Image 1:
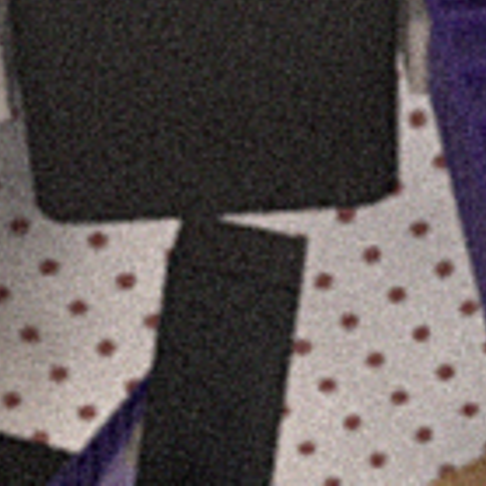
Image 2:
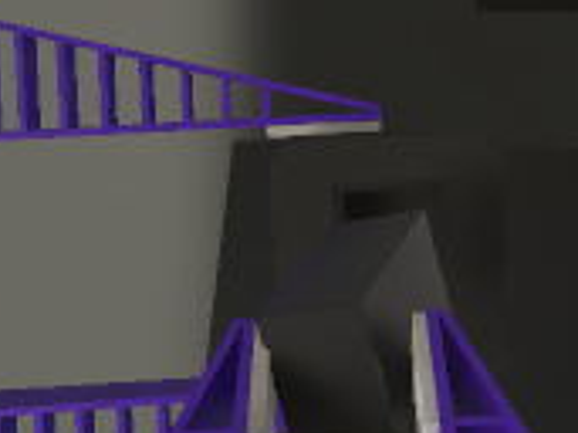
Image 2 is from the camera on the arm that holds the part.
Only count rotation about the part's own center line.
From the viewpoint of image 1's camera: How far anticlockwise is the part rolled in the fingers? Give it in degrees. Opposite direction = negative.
-12
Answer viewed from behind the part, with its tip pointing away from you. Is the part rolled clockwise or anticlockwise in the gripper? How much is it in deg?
12° anticlockwise
